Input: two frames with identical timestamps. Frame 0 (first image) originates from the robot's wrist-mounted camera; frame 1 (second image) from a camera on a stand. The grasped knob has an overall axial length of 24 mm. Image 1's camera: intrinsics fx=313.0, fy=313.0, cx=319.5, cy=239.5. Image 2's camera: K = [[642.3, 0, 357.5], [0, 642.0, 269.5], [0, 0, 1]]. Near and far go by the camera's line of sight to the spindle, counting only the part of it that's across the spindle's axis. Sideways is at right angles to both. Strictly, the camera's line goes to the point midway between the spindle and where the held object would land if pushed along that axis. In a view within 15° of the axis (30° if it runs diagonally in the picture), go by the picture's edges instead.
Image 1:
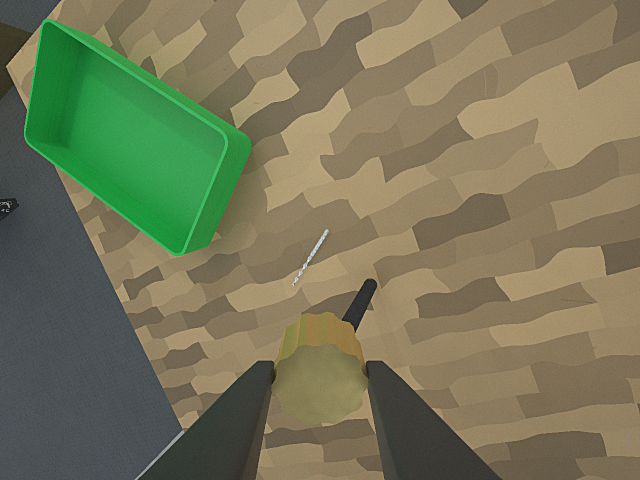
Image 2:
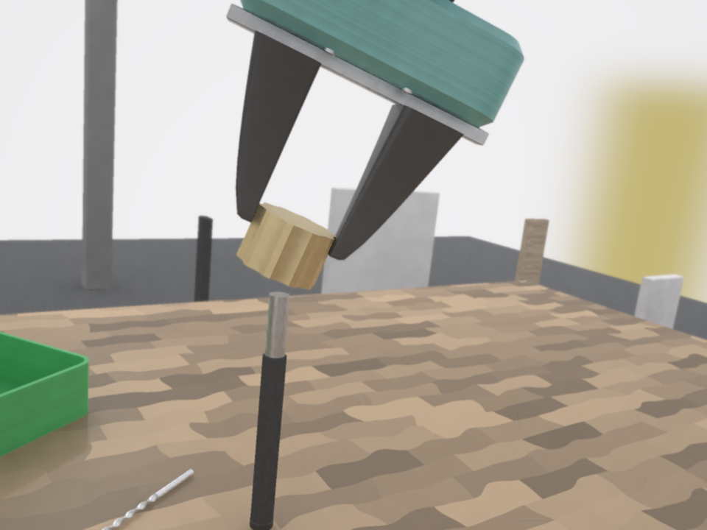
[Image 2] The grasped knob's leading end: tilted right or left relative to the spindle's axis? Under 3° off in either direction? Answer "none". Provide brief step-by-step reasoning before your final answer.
Leading end at (275, 270)
20 mm back along its center line: (294, 228)
If it were straight, that would be at (279, 224)
The difference has a component of 15.5 px right
At about 2.36 px/mm, that's 15.5 / 2.36 = 6.6 mm
Its back end leans asin(6.6 / 20) = 19° that way, so its leading end points left
Answer: Left
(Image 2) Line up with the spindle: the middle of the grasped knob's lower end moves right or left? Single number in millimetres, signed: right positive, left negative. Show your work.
Leading end at (275, 270), spindle at (279, 294)
Gap along the axis ≈ 7.7 mm
Pushed straight on, it lands at (274, 287)
Its miss has a component of 5.7 px left
Scale that way ≈ 2.36 px/mm
Offset = 5.7 / 2.36 = 2.4 mm
Answer: 2.4
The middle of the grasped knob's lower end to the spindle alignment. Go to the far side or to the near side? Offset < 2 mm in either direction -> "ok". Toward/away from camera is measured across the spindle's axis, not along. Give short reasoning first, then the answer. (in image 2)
Image 2: leading end at (275, 270), spindle at (279, 294)
Image 1: leading end at (319, 348), spindle at (329, 361)
Let g be the gap along the axis, d the offset away from image 2's camera, and s the offset to the right in image 2
s ≈ -2.4 mm
In image 2 it looks 10.3 mm out along the axis: 0.96 g + 0.26 d = 10.3
In image 1 it looks -2.8 mm out along the axis: 0.61 g - 0.74 d - 0.29 s = -2.8
Solving: g = 7.7 mm, d = 11.1 mm
Answer: Near side
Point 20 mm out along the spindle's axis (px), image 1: (314, 389)
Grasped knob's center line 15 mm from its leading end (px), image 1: (319, 370)
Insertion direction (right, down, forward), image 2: [-0.10, 0.97, 0.22]
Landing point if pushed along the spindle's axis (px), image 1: (325, 339)
